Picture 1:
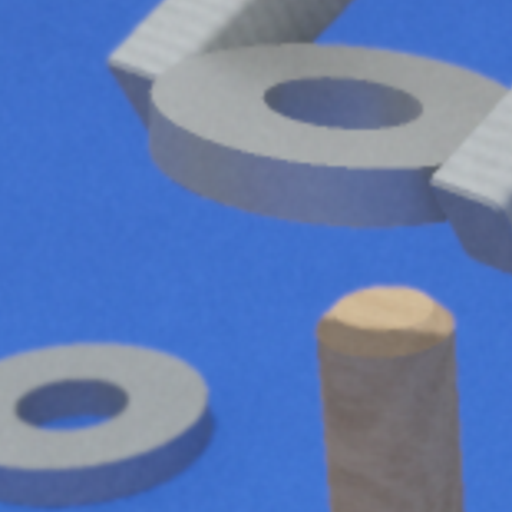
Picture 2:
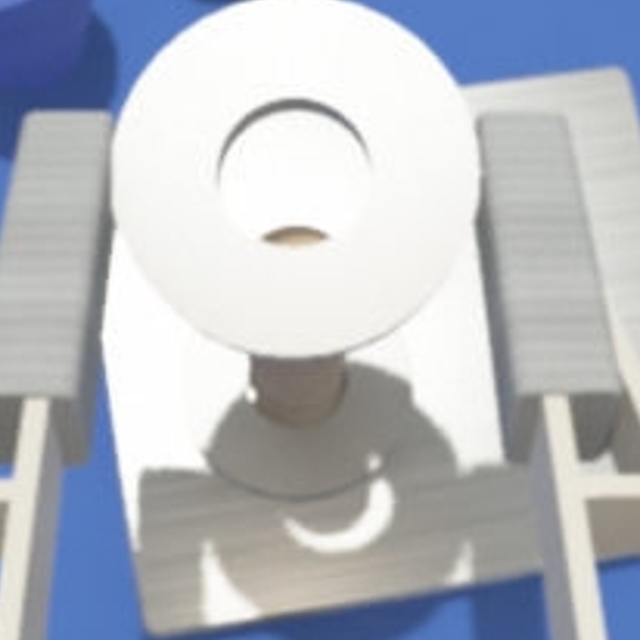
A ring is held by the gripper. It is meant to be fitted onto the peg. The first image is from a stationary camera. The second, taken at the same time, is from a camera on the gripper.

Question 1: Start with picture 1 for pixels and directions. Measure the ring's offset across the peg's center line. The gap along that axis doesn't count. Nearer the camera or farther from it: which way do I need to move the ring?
Farther from it.

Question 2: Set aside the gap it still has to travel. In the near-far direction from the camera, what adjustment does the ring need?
Move it farther from the camera.

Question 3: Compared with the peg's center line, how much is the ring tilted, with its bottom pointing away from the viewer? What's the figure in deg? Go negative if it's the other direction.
-4

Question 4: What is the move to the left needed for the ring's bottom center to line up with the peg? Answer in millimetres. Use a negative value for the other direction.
-3.4

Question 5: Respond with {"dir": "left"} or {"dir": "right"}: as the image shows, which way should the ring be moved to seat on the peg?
{"dir": "right"}

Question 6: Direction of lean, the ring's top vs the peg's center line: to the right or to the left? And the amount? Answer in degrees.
Right, 7°

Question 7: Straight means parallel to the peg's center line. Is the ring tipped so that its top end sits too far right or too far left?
right

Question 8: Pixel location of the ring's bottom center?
(339, 160)

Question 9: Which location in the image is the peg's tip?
(384, 308)

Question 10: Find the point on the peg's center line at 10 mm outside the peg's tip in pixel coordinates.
(378, 217)

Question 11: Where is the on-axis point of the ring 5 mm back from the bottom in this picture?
(342, 111)

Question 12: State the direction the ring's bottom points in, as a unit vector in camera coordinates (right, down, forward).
[-0.13, 0.91, 0.40]

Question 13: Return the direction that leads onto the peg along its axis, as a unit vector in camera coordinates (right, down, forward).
[-0.01, 0.88, 0.47]

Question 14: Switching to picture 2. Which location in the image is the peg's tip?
(296, 275)

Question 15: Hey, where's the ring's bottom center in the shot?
(296, 184)

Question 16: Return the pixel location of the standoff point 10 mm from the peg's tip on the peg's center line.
(296, 248)

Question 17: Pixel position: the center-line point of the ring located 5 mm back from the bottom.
(294, 173)

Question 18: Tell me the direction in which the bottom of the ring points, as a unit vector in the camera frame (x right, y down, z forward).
[-0.01, 0.13, 0.99]

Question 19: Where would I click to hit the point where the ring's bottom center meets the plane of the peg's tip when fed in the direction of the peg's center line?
(296, 238)

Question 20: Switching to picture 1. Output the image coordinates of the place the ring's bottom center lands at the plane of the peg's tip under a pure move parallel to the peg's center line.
(351, 323)
